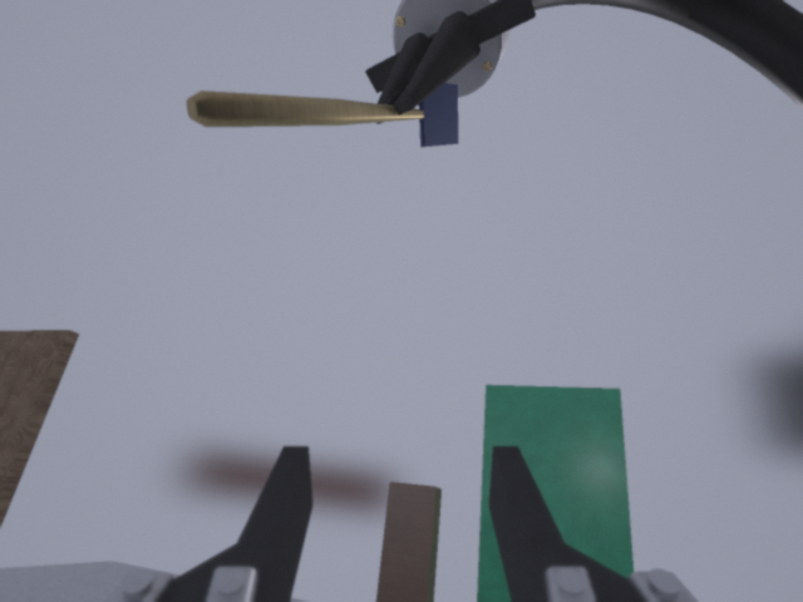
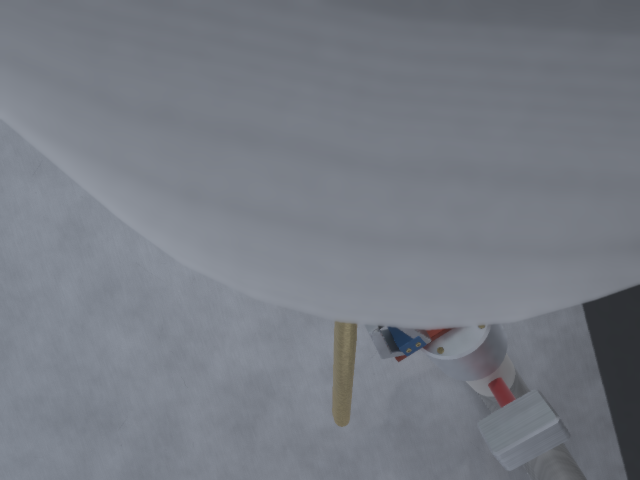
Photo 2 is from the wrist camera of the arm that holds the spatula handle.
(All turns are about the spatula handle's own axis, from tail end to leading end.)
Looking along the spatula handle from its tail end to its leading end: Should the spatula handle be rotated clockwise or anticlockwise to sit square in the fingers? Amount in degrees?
15° clockwise
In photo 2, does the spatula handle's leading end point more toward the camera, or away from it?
away
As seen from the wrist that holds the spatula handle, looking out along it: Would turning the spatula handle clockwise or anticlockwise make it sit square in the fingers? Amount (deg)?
15° clockwise
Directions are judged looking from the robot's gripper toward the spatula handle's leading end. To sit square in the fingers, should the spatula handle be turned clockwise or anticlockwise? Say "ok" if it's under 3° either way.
clockwise
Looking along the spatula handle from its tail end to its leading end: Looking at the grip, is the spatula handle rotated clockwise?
no
